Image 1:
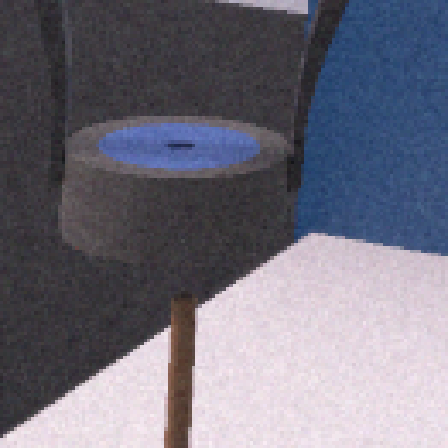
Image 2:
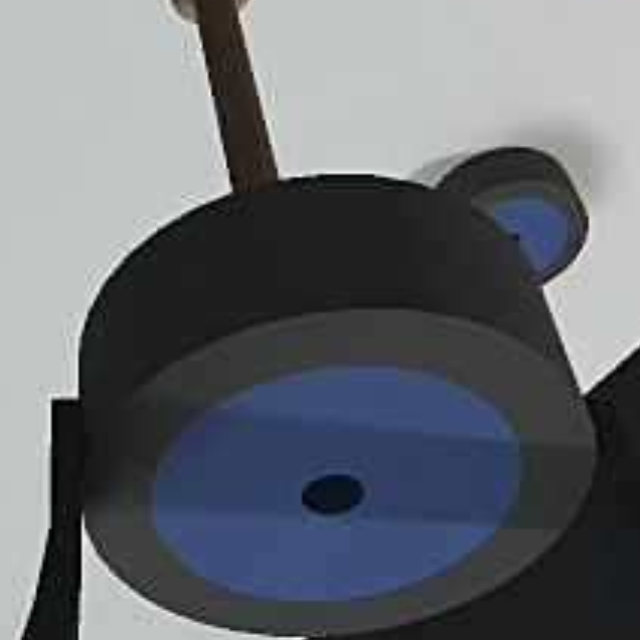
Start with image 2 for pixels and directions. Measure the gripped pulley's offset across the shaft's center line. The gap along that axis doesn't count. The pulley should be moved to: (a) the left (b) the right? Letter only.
a
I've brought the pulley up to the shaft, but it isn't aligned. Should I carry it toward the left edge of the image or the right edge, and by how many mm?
The left edge, 1.3 mm
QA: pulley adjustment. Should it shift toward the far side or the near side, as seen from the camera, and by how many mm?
Near side, 8.6 mm
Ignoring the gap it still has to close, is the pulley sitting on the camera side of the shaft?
No
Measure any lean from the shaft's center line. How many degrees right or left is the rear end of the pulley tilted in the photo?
2° left.
